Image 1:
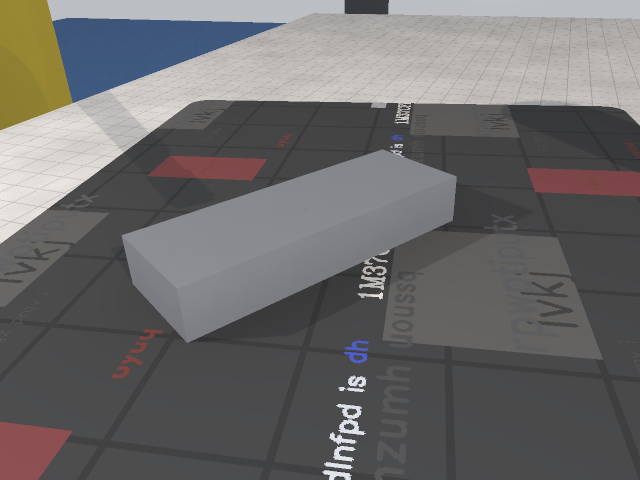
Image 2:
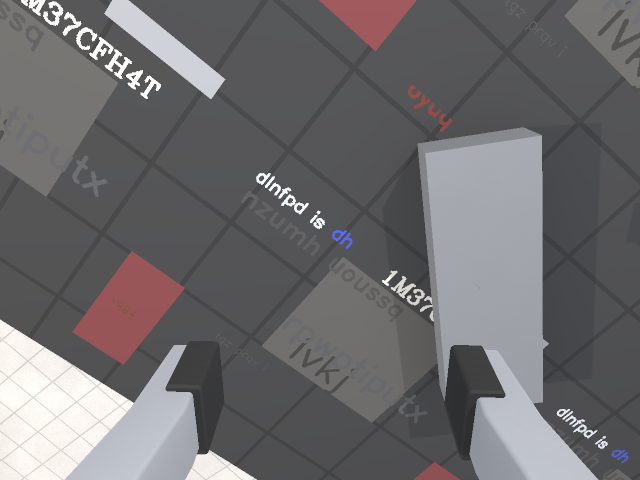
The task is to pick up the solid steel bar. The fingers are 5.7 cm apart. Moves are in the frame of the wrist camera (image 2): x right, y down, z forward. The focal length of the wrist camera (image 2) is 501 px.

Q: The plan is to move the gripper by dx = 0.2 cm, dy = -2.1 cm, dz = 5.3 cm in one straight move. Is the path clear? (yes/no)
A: yes
